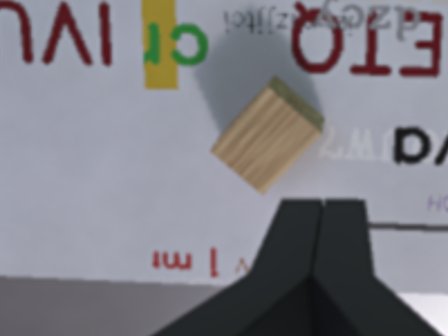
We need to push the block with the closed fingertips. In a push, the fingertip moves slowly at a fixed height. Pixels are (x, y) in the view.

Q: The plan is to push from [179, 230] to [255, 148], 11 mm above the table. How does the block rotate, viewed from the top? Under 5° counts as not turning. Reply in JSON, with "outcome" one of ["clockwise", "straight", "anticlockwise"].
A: {"outcome": "straight"}
